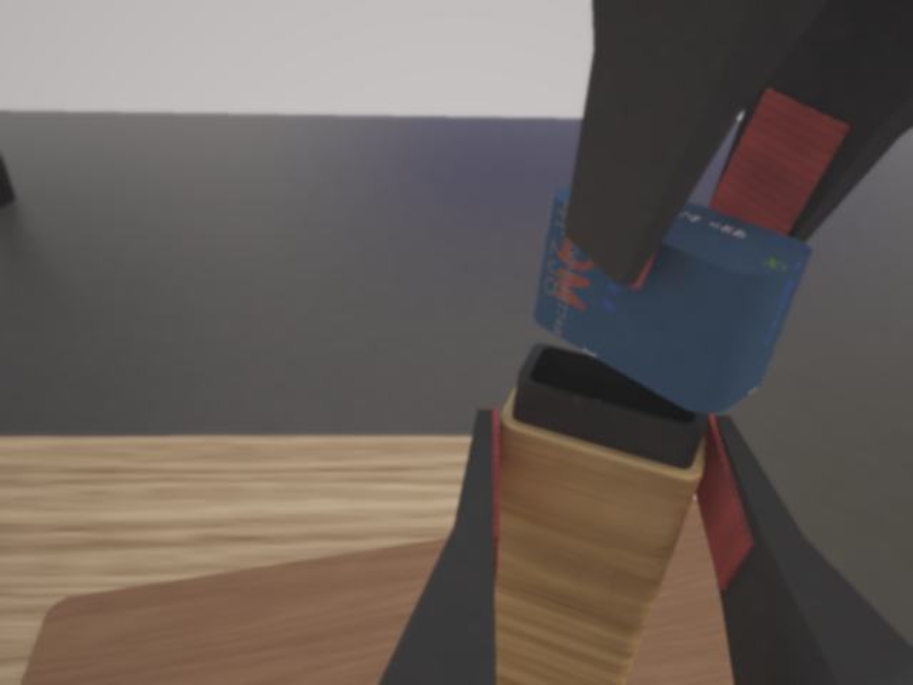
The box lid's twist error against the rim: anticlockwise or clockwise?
The twist error is clockwise.
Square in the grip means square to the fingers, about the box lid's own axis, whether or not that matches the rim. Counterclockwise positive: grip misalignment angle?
+15°
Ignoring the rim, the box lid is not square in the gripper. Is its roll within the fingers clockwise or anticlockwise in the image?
Anticlockwise
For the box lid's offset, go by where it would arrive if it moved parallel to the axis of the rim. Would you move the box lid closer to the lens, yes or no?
Yes
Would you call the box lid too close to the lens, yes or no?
No
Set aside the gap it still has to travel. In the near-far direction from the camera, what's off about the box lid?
It's too far from the camera.
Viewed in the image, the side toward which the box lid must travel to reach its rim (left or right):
Left
